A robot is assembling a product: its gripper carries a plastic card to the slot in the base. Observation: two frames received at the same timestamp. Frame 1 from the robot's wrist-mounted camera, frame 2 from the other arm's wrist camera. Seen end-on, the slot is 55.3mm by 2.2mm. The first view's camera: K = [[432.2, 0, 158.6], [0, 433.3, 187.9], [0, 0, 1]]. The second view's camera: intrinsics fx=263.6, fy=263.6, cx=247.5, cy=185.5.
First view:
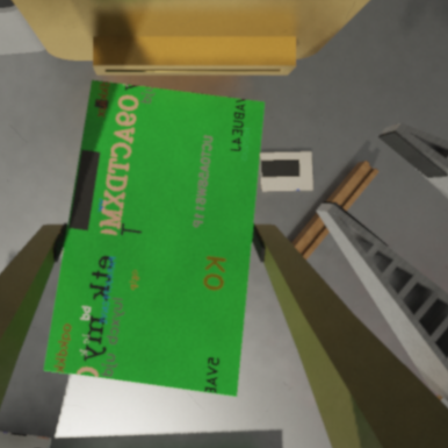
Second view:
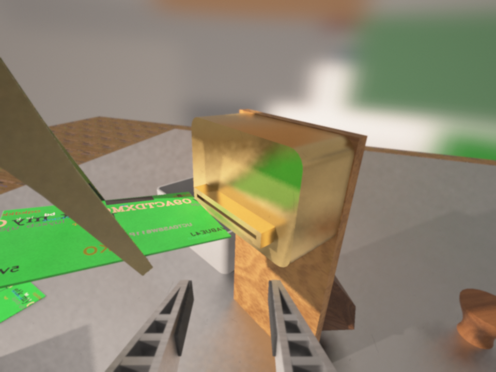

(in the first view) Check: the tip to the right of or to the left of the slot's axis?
Left

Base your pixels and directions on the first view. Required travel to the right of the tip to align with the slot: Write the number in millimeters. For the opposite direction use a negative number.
4.8

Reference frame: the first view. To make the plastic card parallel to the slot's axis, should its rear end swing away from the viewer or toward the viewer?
Away

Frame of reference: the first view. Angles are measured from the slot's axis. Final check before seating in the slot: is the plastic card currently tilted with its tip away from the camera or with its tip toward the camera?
It is tilted with its tip 7° away from the camera.

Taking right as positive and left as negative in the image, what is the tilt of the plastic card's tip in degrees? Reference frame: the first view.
7°

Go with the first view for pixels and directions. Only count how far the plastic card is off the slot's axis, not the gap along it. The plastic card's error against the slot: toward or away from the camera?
Toward

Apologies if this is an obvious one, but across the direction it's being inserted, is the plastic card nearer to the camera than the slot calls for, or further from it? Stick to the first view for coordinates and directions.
nearer
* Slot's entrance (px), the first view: (193, 70)
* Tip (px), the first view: (178, 91)
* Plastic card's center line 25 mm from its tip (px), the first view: (167, 169)
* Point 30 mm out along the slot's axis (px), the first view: (193, 165)
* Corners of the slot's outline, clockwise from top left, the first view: (105, 69), (281, 69), (279, 71), (106, 71)
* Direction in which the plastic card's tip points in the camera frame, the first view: [0.13, -0.98, 0.17]
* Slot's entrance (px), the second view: (222, 213)
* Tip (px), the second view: (207, 211)
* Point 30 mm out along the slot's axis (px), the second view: (171, 232)
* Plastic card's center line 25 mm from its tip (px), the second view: (160, 218)
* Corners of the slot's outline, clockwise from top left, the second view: (197, 194), (255, 235), (255, 239), (197, 197)
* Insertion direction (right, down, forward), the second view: [0.76, -0.23, 0.60]
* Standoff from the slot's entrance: 6.9 mm
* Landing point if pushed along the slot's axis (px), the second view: (217, 207)
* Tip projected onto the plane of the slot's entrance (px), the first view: (178, 69)

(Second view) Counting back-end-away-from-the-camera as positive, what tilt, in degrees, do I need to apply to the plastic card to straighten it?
-2 degrees
